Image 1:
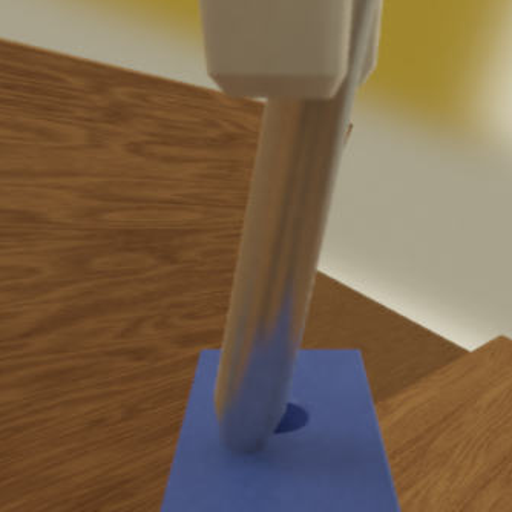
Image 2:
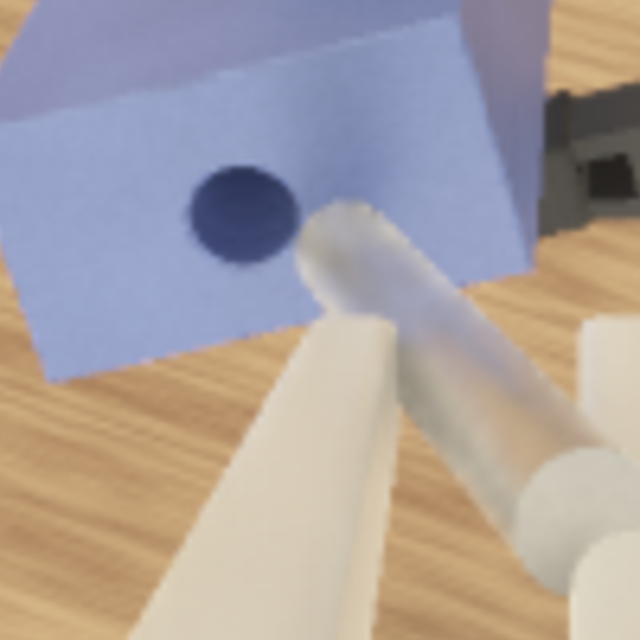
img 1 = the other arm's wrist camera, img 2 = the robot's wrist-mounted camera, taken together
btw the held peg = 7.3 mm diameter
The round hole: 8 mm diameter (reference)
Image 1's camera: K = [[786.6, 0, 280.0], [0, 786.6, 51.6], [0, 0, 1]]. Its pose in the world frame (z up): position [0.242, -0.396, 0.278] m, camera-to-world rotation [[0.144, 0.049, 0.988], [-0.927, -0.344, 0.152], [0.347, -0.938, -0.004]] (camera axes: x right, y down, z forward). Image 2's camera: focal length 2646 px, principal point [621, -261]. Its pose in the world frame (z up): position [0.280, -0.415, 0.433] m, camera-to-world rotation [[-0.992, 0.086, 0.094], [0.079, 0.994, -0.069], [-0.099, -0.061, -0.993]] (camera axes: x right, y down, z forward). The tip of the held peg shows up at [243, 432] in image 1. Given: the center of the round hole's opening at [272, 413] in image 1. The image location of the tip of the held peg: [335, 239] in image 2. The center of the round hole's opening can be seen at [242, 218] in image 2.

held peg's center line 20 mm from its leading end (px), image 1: [276, 269]
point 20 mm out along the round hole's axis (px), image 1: [272, 231]
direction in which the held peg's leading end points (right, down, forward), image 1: [-0.17, 0.92, 0.35]
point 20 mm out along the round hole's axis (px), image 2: [201, 354]
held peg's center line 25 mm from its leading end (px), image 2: [405, 317]
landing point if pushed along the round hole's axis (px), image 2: [336, 232]
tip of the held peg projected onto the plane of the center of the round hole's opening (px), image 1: [243, 443]
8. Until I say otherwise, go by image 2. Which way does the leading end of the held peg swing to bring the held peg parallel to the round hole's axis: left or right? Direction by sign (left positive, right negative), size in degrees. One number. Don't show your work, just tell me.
-12
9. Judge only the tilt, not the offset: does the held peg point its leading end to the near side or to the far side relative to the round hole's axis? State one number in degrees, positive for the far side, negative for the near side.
19
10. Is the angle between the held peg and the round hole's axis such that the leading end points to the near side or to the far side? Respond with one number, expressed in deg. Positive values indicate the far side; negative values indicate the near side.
19
